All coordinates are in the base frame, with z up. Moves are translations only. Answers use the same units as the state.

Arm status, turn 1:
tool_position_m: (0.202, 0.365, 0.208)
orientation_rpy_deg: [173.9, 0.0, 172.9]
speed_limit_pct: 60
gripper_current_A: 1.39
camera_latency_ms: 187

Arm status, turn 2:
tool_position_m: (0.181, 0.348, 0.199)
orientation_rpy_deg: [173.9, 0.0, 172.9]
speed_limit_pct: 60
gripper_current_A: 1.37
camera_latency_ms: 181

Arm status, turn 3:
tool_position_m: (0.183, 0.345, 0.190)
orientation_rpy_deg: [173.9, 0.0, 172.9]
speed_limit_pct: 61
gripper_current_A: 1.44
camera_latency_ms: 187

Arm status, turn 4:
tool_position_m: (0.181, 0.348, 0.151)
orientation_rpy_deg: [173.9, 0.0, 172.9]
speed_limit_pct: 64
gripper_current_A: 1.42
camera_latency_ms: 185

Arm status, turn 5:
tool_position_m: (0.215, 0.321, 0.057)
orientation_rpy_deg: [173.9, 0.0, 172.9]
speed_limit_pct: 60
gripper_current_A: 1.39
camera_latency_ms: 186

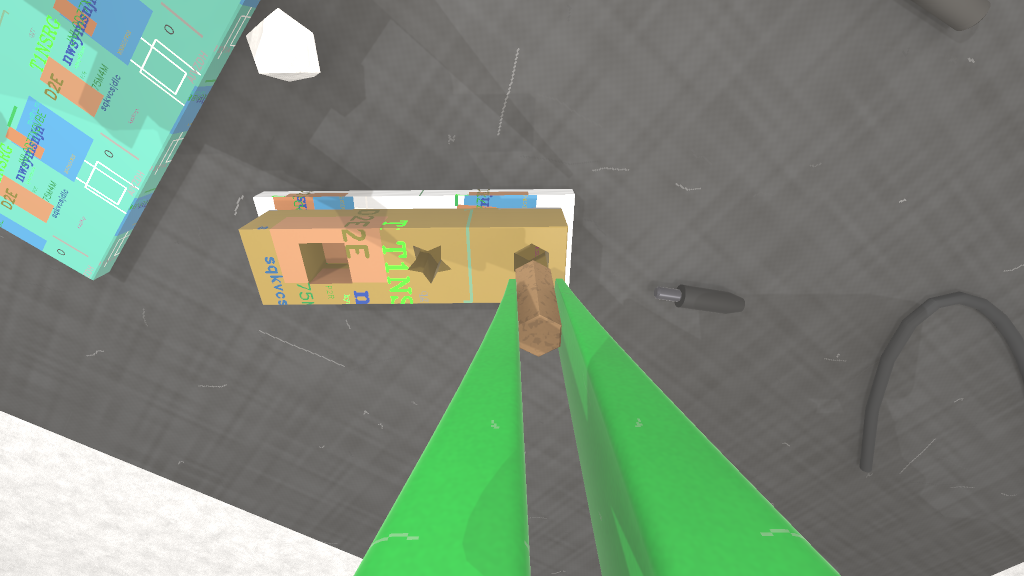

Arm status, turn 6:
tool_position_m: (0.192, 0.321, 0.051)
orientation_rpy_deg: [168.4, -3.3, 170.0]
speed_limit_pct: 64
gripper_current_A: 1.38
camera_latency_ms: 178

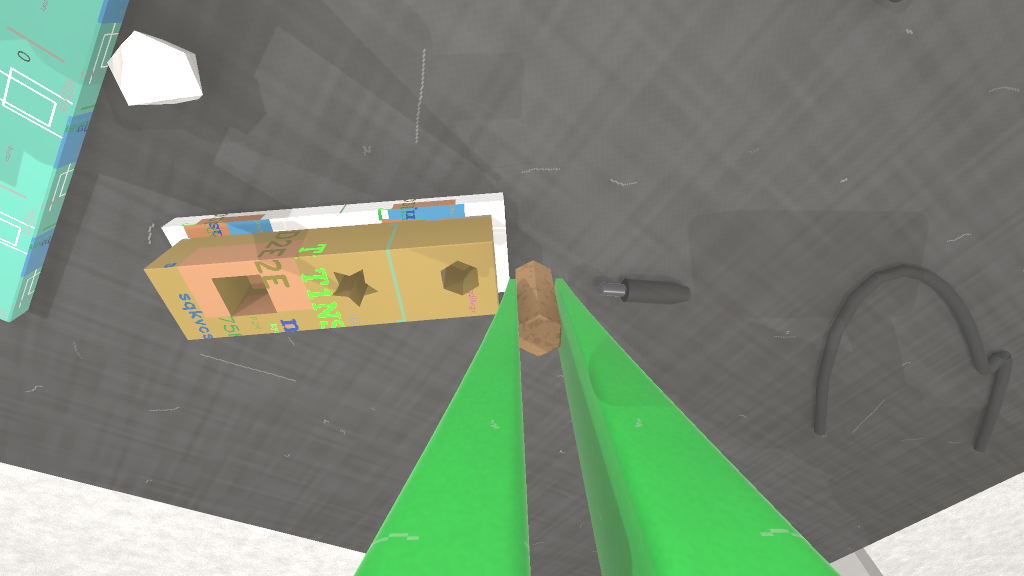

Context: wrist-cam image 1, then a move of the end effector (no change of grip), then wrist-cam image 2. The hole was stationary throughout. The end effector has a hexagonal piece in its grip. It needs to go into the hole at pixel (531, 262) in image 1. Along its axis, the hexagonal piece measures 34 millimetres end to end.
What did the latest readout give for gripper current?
1.38 A
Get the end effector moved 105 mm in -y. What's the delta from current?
(0.000, -0.105, 0.000)
